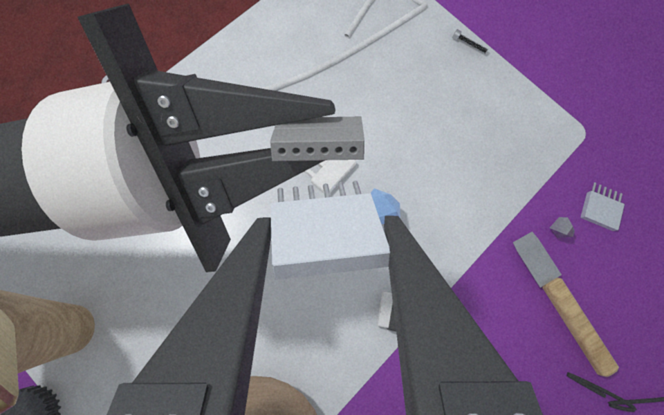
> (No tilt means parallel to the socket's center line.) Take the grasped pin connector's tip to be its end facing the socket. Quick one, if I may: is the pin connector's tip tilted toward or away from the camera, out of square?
Toward
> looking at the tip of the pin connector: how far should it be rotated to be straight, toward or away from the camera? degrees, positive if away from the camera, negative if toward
+5°
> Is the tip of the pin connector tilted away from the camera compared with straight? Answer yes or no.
no
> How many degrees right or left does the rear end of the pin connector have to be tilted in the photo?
9° left.
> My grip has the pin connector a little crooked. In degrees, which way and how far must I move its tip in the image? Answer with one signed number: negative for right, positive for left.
-9°
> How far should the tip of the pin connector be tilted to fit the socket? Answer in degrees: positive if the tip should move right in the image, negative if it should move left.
+9°
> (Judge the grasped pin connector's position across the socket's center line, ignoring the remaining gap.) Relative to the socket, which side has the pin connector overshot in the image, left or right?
Right
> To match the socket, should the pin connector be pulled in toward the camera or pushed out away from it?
Pulled in
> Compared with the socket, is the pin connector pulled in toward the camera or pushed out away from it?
Pushed out
